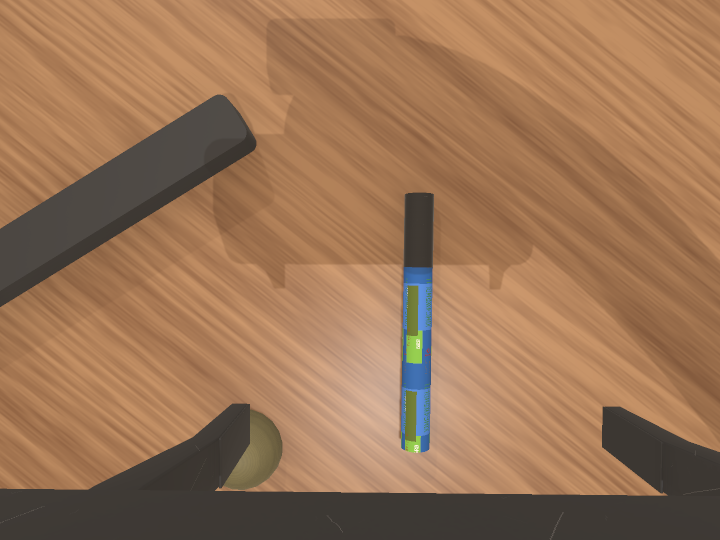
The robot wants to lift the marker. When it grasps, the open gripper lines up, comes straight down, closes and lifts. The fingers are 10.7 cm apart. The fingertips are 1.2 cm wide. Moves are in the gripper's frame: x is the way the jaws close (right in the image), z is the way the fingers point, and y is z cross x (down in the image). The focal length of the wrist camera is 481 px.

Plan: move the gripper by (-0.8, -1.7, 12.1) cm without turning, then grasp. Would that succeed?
Yes.
